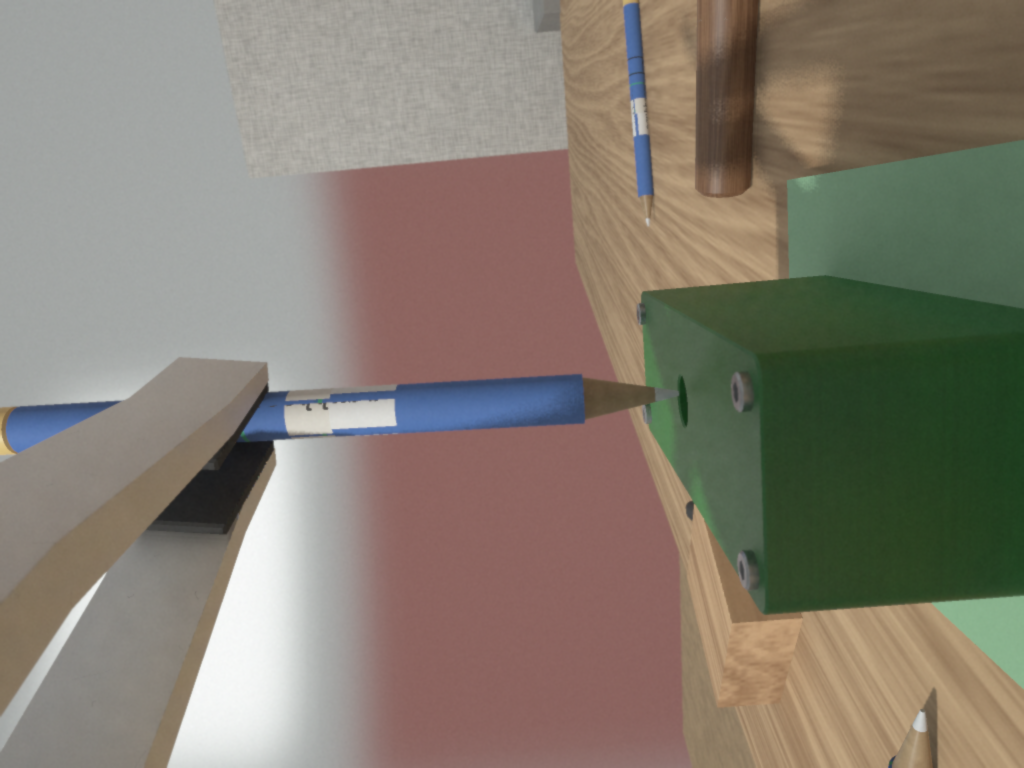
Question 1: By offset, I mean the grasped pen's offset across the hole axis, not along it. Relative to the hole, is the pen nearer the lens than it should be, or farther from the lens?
Nearer
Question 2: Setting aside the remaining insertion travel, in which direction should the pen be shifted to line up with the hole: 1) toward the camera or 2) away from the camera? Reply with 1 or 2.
2
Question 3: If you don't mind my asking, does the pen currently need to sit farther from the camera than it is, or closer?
farther
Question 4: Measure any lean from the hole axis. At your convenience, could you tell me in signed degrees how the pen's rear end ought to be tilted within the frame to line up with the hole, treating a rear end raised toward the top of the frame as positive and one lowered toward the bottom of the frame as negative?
-2°
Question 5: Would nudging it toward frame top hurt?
Yes
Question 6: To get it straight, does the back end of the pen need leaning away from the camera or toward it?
Toward the camera
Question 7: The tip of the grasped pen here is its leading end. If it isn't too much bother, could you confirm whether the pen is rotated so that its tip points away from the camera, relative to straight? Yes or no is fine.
No
